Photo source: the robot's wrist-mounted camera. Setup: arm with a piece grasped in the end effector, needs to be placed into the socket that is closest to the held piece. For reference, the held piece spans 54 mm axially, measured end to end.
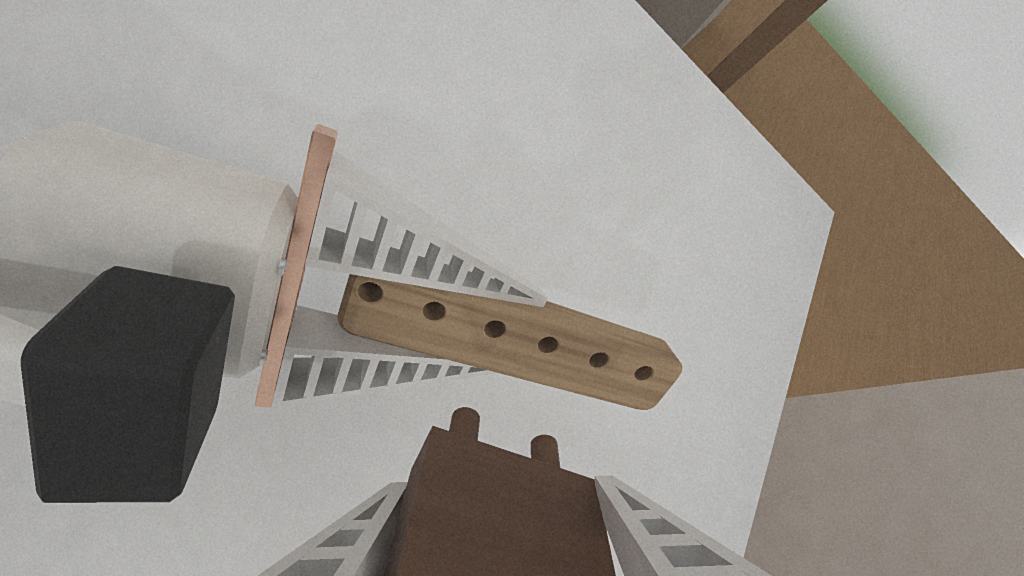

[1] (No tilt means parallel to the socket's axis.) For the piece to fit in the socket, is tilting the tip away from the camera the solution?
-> No

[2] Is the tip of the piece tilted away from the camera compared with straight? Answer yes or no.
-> yes

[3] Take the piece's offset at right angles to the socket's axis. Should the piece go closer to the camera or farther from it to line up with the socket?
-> Farther

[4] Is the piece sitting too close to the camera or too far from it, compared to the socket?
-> Too close

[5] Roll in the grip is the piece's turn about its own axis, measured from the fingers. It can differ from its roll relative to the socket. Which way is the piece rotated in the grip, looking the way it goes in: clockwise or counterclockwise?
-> clockwise

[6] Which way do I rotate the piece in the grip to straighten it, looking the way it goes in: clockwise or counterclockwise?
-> counterclockwise

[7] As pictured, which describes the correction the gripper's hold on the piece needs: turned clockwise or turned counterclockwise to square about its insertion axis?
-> It needs to be turned counterclockwise.

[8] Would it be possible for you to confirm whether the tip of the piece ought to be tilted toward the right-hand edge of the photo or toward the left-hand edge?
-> It ought to be tilted toward the left-hand edge.

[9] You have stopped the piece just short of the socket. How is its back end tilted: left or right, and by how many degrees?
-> Left, 7°

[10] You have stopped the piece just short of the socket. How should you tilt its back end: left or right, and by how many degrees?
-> Right, 7°

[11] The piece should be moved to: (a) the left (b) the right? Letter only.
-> b

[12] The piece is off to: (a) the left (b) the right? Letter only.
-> a

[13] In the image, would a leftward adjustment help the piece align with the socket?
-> No
